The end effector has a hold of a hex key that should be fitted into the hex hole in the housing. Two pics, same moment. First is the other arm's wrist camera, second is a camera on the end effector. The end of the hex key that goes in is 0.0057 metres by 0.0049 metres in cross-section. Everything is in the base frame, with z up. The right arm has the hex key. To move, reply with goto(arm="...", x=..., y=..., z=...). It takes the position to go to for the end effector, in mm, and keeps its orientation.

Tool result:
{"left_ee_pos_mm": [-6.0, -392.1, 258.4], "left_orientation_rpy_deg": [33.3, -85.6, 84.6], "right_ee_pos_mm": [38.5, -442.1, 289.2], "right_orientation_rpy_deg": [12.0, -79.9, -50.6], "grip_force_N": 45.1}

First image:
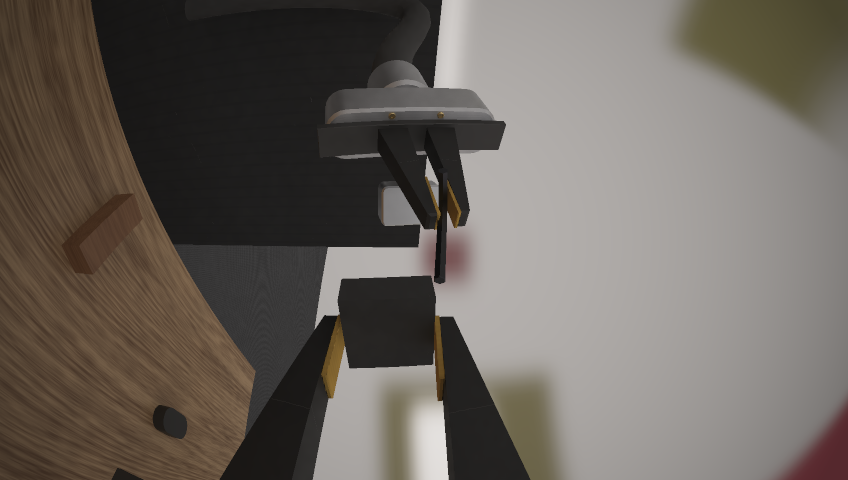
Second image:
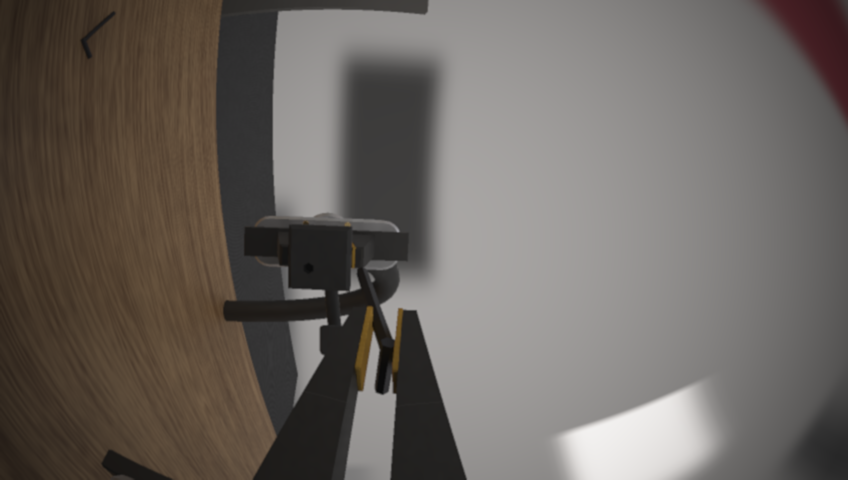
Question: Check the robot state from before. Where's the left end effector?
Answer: [-6.0, -392.1, 258.4]
